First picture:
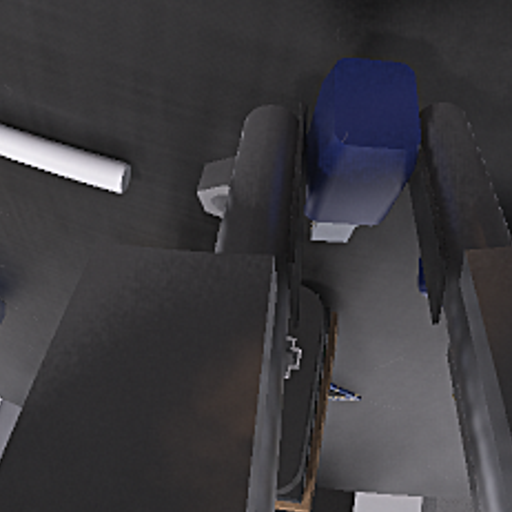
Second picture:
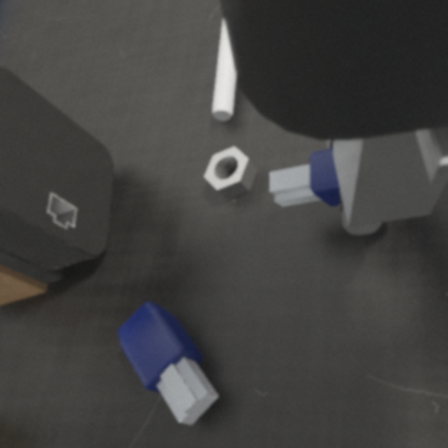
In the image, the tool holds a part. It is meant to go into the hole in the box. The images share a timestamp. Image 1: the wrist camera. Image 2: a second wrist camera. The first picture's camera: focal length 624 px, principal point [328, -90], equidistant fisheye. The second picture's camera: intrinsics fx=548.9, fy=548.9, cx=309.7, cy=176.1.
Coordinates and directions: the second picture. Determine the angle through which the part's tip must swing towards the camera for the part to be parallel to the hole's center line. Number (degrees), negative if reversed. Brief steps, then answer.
Tip at [278, 188]
10 mm back along its center line: [306, 182]
If it were straight, that would be at [307, 179]
The difference has a component of 1.4 px towards the camera
At about 0.82 px/mm, that's 1.4 / 0.82 = 1.7 mm
Its back end leans asin(1.7 / 10) = 10° that way, so its tip points away from the camera
=> 10
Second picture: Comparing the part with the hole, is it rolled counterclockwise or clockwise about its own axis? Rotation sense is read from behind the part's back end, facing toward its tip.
Counterclockwise
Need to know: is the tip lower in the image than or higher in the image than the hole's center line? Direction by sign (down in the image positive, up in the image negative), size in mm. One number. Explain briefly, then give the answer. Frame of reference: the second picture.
Tip at [278, 188], hole at [62, 210]
Gap along the axis ≈ 81.2 mm
Pushed straight in, it lands at [71, 252]
Its miss has a component of 43.0 px down in the image
Scale that way ≈ 2.78 px/mm
Offset = 43.0 / 2.78 = 15.5 mm
=> 15.5
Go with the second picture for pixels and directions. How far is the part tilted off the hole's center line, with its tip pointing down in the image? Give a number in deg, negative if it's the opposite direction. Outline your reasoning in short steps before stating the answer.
Tip at [278, 188]
10 mm back along its center line: [306, 182]
If it were straight, that would be at [307, 179]
The difference has a component of 3.2 px down in the image
At about 3.17 px/mm, that's 3.2 / 3.17 = 1.0 mm
Its back end leans asin(1.0 / 10) = 6° that way, so its tip points up in the image
=> -6
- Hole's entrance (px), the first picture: [278, 356]
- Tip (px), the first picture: [328, 213]
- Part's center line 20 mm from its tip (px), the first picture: [349, 166]
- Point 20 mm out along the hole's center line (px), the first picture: [272, 336]
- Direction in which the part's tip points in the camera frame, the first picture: [-0.17, 0.77, 0.62]
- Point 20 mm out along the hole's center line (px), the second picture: [108, 194]
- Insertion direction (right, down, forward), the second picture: [-0.93, 0.29, 0.25]
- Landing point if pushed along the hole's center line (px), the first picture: [329, 341]
